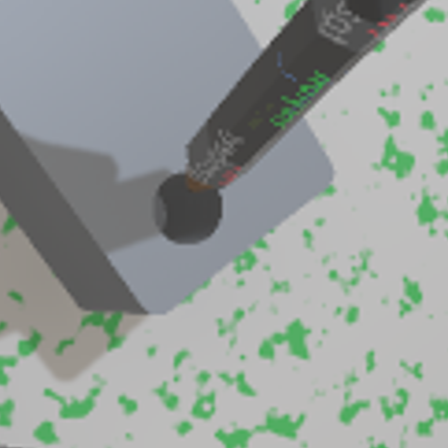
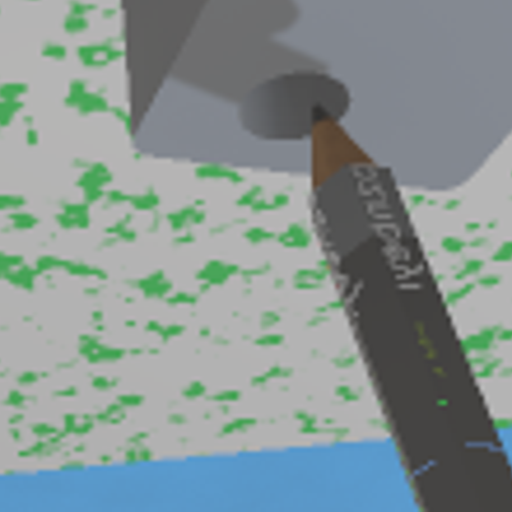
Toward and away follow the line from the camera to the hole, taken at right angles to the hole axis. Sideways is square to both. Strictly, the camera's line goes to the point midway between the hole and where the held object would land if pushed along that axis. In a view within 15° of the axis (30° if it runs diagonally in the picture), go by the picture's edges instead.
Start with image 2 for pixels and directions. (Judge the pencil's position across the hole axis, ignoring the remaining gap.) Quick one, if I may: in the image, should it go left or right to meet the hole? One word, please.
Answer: left
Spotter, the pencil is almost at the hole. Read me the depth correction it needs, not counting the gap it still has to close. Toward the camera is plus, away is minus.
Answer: -1.8 mm
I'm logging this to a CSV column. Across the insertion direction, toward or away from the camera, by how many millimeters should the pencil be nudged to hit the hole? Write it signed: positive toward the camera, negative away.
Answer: -1.8
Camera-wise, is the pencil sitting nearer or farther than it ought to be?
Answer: nearer
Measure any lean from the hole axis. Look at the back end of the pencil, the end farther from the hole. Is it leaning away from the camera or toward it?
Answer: Toward it
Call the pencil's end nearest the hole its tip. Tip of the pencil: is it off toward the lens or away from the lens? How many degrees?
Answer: Away from the lens, 13°
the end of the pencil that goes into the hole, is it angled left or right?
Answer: left
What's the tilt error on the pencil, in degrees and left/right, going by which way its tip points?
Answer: 11° left
